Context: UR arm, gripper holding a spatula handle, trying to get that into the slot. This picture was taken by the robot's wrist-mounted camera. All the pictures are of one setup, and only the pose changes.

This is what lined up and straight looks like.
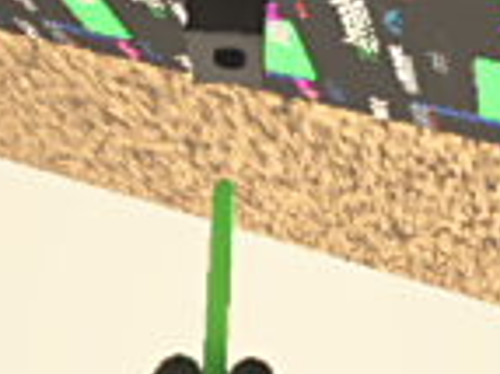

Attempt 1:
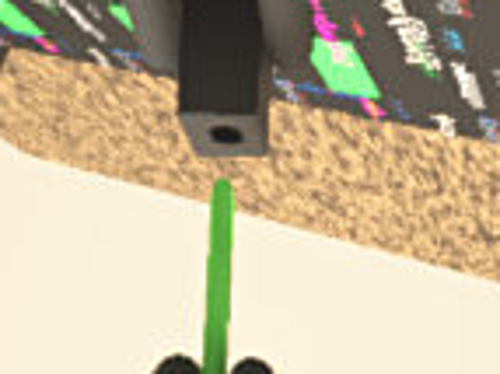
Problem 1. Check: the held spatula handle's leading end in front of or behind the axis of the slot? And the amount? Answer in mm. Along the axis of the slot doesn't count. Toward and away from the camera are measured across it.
0 mm
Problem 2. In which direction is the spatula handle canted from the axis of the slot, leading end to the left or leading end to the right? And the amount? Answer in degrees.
left, 0.1°
